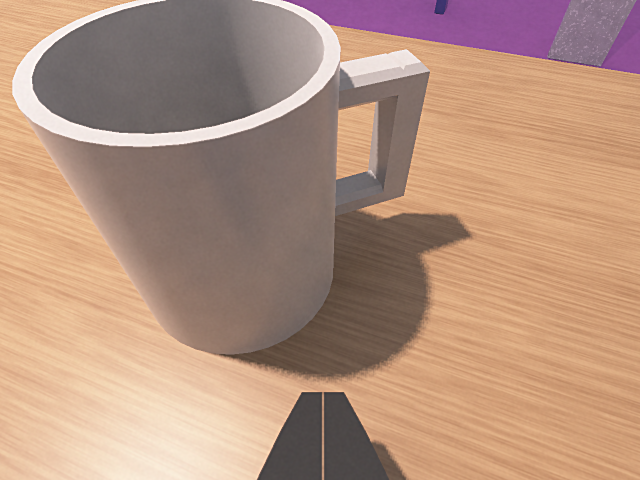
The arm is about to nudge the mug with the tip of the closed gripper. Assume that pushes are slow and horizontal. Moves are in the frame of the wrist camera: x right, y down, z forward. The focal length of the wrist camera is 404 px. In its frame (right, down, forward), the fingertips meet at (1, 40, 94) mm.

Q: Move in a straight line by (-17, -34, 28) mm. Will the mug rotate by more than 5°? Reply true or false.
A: false
